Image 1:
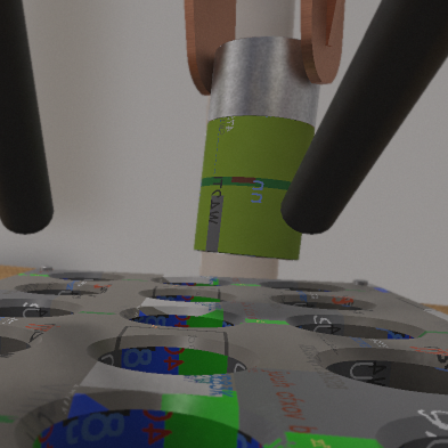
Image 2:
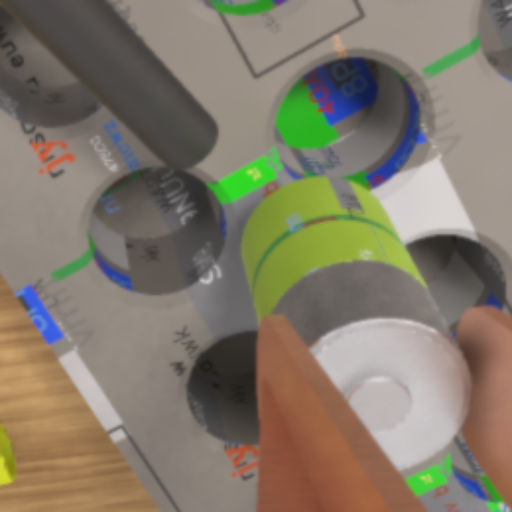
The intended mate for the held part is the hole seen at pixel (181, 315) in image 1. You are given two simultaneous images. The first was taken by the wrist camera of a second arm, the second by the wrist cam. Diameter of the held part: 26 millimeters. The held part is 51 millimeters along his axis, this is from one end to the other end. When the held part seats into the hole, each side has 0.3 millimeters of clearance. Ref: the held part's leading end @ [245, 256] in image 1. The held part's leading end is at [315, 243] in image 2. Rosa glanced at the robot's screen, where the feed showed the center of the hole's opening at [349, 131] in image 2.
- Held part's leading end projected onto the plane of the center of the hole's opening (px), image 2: [299, 214]
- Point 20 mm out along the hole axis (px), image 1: [185, 233]
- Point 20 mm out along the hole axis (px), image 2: [377, 165]
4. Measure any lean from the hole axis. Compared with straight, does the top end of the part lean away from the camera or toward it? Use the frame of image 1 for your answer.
away
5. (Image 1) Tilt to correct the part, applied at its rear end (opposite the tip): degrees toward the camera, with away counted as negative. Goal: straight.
3°
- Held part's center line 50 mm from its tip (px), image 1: [268, 53]
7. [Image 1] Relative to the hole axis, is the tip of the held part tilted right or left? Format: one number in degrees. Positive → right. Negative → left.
-3
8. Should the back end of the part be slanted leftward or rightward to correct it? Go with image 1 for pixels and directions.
It should be slanted leftward.
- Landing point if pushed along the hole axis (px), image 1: [241, 312]
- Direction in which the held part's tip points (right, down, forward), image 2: [0.07, -0.46, 0.88]
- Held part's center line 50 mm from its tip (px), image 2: [376, 401]
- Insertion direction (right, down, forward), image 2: [0.04, -0.39, 0.92]
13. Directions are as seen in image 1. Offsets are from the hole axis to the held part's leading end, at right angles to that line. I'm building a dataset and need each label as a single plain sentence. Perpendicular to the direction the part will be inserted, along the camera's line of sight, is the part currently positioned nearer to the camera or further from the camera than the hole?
It is positioned further from the camera.
